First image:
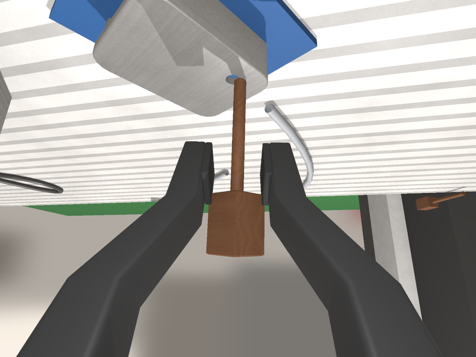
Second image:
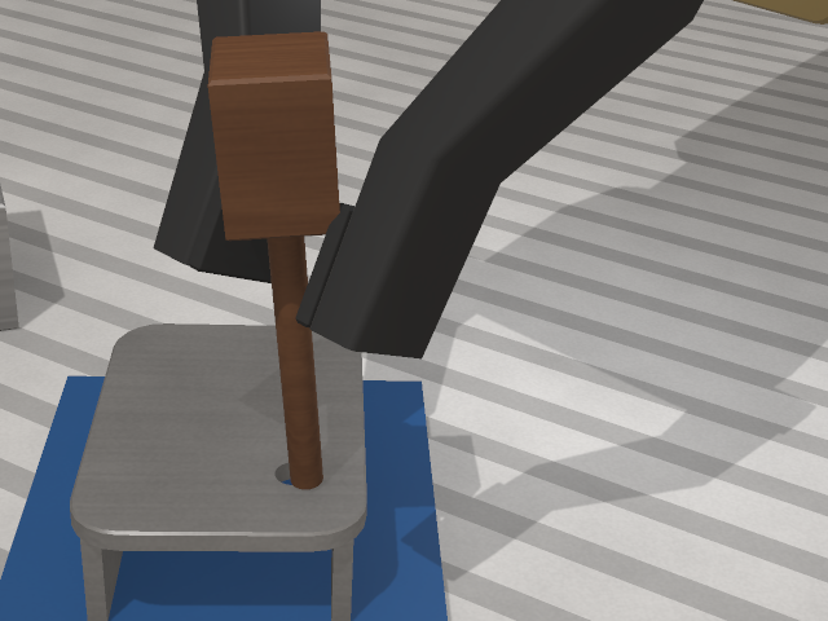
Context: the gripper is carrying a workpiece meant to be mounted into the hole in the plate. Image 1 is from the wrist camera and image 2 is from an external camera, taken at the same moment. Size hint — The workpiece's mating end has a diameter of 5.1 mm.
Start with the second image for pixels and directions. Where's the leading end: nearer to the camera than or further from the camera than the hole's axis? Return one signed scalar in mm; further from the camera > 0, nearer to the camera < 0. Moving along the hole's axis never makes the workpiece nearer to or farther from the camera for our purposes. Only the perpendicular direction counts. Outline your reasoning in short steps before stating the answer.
The second image: leading end at [307, 480], hole at [294, 473]
The first image: leading end at [240, 80], hole at [232, 79]
Let g be the gap along the axis, d the offset away from the second image's camera, and s the offset to the right in the second image
s ≈ 2.0 mm
In the second image it looks -1.1 mm out along the axis: 0.8 g + 0.6 d = -1.1
In the first image it looks 0.4 mm out along the axis: 0.79 g - 0.41 d - 0.45 s = 0.4
Solving: g = 0.4 mm, d = -2.4 mm
So: -2.4
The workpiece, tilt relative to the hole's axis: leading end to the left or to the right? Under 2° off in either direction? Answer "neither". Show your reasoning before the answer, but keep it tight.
Leading end at [307, 480]
50 mm back along its center line: [282, 195]
If it were straight, that would be at [311, 184]
The difference has a component of 29.4 px to the left
At about 7.46 px/mm, that's 29.4 / 7.46 = 3.9 mm
Its rear end leans asin(3.9 / 50) = 4° that way, so its leading end points to the right
So: right
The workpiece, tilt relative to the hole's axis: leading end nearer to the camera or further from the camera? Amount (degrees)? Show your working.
If it were straight, the workpiece would be seen about 53° from end-on
It's seen about 49° from end-on
Its rear end leans 53 - 49 = 4° nearer to the camera, so its leading end points further from the camera
So: further, 4°
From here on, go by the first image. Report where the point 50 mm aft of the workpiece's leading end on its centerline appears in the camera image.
[236, 200]
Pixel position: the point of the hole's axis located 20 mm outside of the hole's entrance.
[231, 122]
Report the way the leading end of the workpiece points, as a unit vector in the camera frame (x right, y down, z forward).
[0.03, -0.98, 0.21]
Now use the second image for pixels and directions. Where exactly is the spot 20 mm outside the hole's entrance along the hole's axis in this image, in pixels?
[295, 364]
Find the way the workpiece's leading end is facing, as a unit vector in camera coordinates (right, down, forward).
[0.02, 0.84, 0.55]
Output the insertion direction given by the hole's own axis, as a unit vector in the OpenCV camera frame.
[-0.06, 0.87, 0.49]
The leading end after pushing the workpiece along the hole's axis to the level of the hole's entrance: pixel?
[307, 482]
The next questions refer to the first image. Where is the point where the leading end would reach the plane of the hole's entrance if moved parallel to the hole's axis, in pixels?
[240, 80]
